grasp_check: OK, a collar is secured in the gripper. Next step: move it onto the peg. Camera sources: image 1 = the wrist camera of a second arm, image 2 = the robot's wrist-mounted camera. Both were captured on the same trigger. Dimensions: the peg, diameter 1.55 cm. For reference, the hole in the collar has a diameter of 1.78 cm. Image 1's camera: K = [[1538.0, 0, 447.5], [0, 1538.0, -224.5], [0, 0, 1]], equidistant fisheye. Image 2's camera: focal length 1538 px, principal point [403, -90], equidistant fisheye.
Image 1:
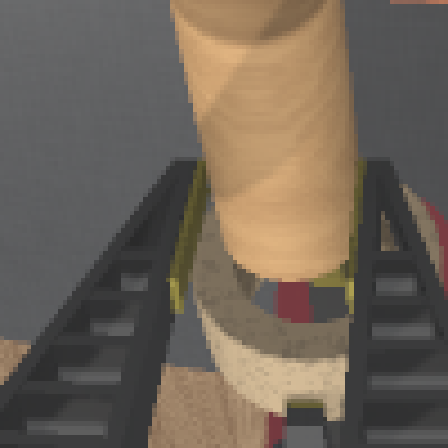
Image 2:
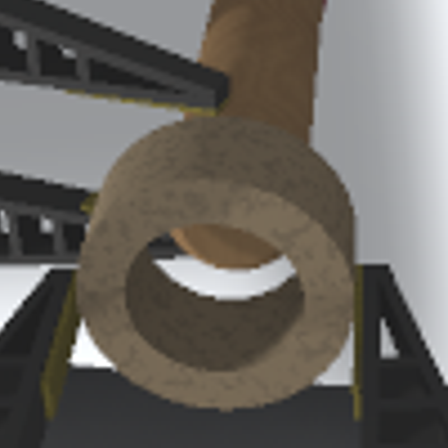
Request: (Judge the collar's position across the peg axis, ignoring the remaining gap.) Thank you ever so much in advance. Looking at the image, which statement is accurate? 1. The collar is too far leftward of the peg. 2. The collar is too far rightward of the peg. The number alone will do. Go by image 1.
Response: 2
